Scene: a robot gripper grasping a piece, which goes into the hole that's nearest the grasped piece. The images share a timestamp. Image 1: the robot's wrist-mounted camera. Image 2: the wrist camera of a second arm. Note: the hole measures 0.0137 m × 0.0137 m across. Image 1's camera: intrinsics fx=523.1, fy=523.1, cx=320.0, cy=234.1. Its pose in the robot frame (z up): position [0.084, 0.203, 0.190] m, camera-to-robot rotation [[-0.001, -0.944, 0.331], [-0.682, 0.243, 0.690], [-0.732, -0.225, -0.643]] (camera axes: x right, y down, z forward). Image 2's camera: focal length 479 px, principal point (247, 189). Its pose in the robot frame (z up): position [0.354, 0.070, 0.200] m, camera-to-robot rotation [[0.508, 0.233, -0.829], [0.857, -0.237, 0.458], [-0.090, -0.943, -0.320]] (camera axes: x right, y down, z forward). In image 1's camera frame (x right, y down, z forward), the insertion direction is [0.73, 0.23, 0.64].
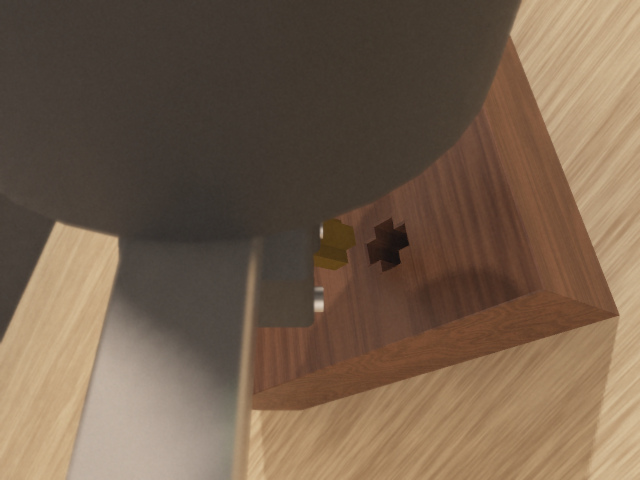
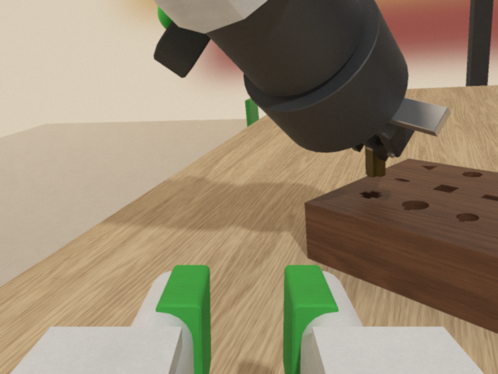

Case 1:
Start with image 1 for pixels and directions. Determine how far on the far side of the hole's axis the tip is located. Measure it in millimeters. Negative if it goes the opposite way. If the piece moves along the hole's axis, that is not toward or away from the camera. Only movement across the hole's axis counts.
+5

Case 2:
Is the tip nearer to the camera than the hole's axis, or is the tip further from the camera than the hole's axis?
Further

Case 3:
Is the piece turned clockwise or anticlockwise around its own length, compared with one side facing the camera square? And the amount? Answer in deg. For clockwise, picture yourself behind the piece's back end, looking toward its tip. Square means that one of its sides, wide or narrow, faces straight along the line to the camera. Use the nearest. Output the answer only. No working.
34° anticlockwise

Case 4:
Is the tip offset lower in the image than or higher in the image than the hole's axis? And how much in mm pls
4 mm lower

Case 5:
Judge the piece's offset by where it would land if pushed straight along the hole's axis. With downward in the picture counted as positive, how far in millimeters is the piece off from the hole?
+4 mm

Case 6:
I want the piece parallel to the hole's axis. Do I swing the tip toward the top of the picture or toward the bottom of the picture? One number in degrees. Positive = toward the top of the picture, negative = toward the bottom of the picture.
-1
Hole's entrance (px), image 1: (385, 244)
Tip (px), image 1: (337, 245)
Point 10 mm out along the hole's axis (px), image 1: (360, 235)
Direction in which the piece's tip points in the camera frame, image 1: [0.74, 0.20, 0.65]
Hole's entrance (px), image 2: (370, 194)
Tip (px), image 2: (375, 174)
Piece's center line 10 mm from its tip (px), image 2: (375, 160)
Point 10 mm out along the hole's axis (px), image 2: (370, 180)
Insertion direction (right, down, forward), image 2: [0.09, 0.94, 0.32]
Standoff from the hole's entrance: 12 mm
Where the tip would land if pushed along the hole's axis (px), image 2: (375, 191)
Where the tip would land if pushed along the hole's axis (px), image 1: (369, 254)

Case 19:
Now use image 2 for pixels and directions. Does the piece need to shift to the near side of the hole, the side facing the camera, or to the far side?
near

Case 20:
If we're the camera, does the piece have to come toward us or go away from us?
toward us
